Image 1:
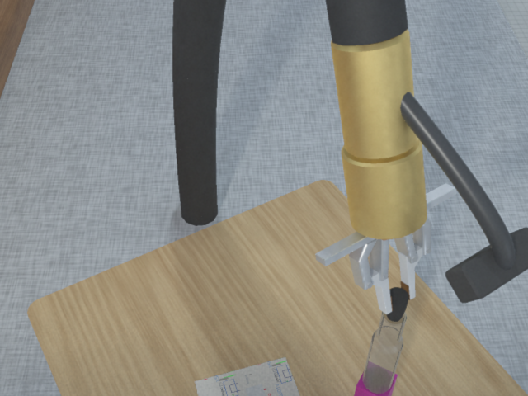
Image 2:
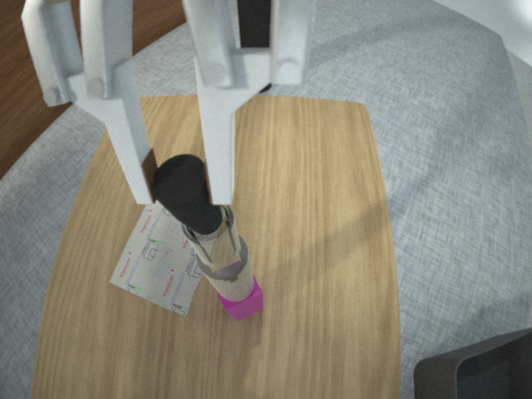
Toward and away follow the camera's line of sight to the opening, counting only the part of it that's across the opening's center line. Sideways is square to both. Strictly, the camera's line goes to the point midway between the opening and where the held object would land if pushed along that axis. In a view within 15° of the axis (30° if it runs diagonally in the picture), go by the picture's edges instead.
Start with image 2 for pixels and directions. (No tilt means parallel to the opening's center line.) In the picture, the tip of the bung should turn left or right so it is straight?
left
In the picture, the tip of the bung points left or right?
right
